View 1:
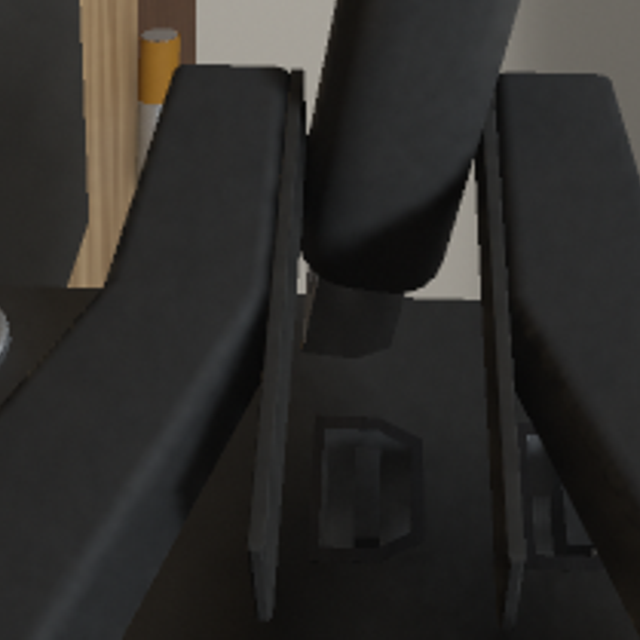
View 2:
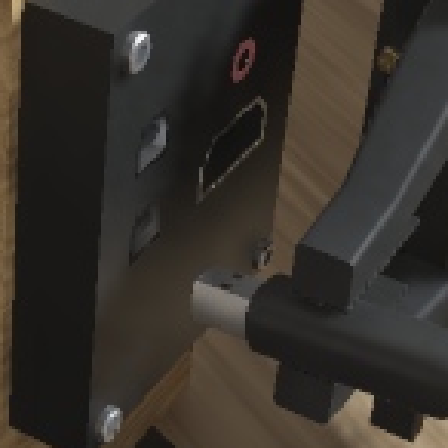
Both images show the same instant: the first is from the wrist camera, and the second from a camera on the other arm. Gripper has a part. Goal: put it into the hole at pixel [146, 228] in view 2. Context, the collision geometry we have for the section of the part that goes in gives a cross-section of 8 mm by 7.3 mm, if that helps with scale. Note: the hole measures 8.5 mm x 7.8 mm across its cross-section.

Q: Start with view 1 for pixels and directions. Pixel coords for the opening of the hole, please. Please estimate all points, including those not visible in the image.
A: [367, 487]

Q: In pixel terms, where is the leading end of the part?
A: [347, 309]

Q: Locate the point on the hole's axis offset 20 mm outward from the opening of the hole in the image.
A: [366, 371]

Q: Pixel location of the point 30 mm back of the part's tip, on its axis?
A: [408, 61]

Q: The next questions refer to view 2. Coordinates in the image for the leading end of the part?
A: [204, 290]

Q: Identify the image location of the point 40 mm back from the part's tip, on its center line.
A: [417, 364]

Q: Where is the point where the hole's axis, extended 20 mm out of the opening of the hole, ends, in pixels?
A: [248, 271]

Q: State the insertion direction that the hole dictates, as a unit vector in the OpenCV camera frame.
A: [-0.87, -0.33, 0.36]

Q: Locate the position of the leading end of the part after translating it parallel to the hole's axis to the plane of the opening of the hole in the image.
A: [125, 256]

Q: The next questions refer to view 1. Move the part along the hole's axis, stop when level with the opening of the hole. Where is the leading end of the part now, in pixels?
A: [349, 398]

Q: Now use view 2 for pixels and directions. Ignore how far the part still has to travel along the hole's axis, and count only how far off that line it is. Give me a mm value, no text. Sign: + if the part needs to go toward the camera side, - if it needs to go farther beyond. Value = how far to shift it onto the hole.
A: -3.8

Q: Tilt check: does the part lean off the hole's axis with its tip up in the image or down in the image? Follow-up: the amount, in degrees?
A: down, 3°

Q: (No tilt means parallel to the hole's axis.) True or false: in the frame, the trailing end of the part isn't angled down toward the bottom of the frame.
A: True

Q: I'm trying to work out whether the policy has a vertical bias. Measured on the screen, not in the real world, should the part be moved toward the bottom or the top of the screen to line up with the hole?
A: Top

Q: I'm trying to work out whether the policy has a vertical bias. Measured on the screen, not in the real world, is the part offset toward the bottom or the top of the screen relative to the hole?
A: Bottom

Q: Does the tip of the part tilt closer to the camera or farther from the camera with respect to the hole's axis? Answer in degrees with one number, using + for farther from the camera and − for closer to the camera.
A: 10

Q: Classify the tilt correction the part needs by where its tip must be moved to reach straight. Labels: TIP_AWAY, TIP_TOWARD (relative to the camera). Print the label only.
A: TIP_TOWARD

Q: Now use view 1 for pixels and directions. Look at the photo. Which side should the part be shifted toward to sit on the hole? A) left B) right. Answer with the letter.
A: B

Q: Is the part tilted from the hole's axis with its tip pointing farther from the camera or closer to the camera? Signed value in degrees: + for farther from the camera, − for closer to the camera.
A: -5

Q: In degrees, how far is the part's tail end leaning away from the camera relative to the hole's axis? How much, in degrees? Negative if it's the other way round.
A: 5
